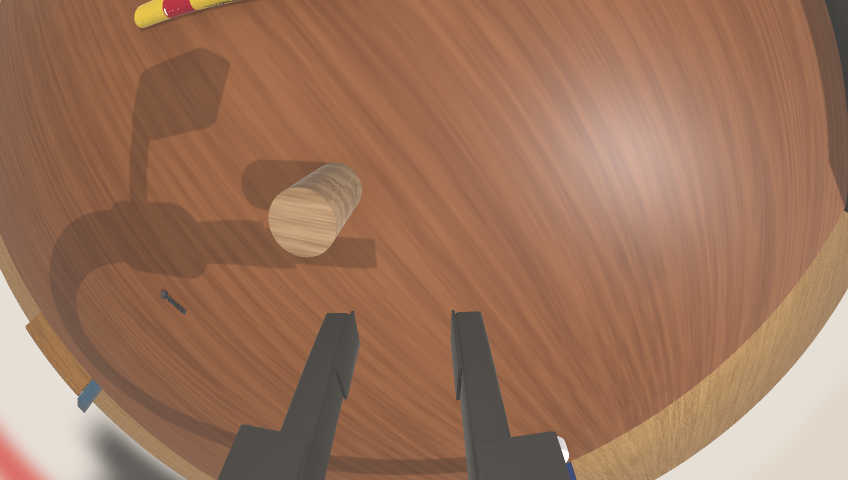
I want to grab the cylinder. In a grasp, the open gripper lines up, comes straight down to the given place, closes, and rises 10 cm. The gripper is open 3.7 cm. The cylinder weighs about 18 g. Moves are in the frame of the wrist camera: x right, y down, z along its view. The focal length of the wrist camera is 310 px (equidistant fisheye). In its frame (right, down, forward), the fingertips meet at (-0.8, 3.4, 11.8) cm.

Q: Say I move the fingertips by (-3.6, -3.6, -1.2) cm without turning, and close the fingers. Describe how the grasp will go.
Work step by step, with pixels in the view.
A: Open fingertips: (257, 235) and (349, 232)
Their height above the table: 5.3 cm
Way in: clear.
Between the pads: nothing. They close 0.4 cm short of it.
Answer: The fingers miss it, and close on air.
